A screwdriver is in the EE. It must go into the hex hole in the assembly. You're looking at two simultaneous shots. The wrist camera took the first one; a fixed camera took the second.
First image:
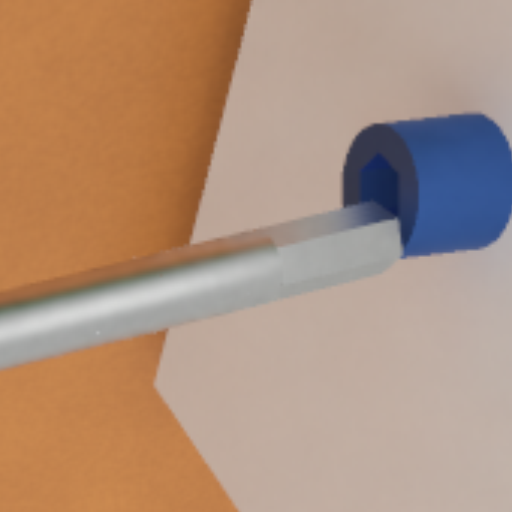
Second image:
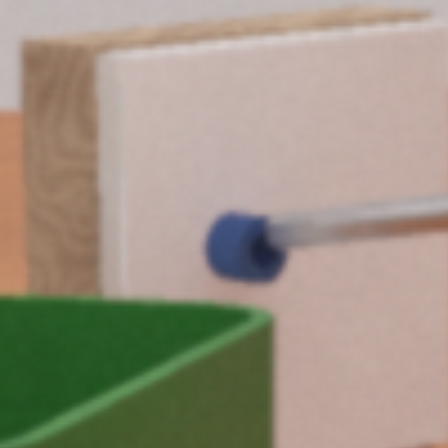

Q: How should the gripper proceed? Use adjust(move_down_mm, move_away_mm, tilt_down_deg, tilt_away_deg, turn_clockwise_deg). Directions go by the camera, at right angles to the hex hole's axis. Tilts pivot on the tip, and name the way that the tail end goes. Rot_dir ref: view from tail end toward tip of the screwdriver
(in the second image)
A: adjust(2.8, -1.4, 9, 2, 3)
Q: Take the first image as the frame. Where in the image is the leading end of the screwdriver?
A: (381, 236)
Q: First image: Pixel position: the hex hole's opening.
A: (378, 192)
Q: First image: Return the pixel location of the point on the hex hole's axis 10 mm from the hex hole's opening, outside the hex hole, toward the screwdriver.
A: (244, 208)
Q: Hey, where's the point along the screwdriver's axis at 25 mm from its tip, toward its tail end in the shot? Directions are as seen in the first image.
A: (65, 314)
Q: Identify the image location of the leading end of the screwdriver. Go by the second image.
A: (276, 232)
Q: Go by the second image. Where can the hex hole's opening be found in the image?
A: (264, 250)
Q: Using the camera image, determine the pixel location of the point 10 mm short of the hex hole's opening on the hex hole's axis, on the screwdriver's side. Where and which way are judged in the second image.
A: (314, 257)
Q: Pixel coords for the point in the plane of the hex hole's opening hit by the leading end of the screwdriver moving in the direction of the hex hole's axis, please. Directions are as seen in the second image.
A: (274, 231)
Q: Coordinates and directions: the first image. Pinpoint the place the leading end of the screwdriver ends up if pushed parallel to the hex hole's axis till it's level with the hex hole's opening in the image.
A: (388, 235)
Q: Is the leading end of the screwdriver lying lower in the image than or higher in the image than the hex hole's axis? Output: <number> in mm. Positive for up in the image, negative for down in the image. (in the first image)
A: -3
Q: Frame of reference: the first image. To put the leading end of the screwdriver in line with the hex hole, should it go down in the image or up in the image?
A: up
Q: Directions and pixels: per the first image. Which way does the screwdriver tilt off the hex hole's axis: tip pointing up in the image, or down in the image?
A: up
